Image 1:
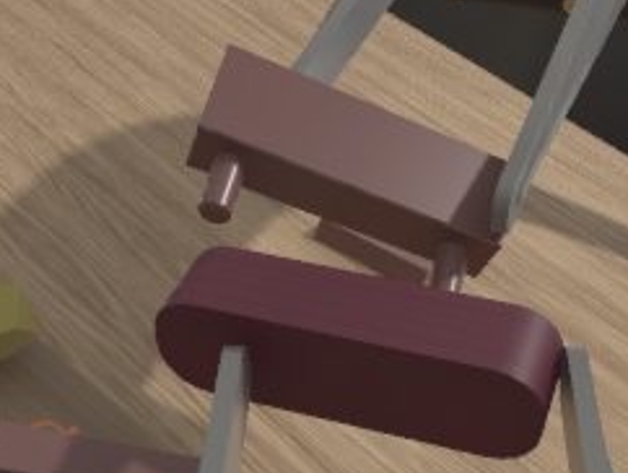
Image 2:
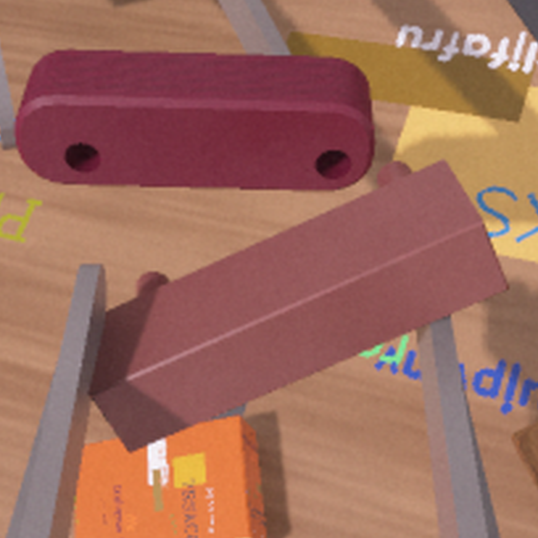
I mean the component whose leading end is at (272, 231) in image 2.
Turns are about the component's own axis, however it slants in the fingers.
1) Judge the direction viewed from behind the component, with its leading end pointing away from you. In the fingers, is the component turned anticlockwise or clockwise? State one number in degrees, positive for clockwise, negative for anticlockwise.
-26

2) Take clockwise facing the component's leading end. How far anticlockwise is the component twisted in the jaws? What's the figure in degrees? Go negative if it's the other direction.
-26

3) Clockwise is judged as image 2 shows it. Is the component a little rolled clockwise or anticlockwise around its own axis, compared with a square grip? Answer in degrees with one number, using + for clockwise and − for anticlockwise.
-26
